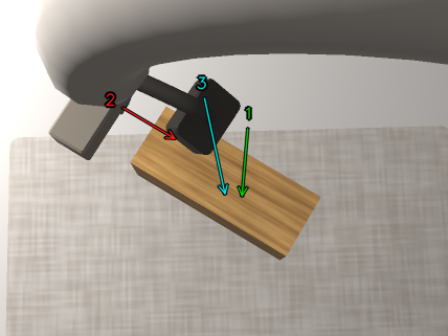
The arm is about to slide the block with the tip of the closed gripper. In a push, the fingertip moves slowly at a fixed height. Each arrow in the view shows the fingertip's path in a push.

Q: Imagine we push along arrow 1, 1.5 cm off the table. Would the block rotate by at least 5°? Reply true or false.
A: true
